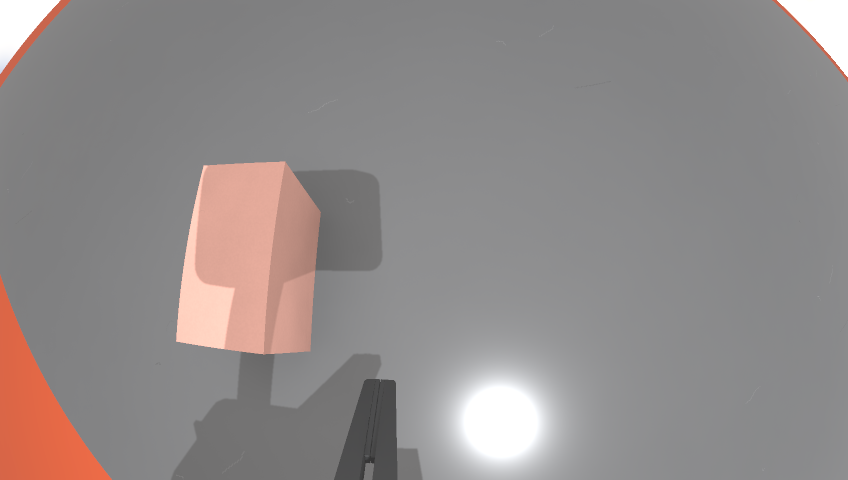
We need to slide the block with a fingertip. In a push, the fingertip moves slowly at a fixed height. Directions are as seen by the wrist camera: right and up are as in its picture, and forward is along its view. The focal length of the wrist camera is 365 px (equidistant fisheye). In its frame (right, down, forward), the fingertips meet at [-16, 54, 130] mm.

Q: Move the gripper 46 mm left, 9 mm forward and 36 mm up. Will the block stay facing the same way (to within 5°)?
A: No

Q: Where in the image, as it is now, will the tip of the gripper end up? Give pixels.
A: [271, 285]
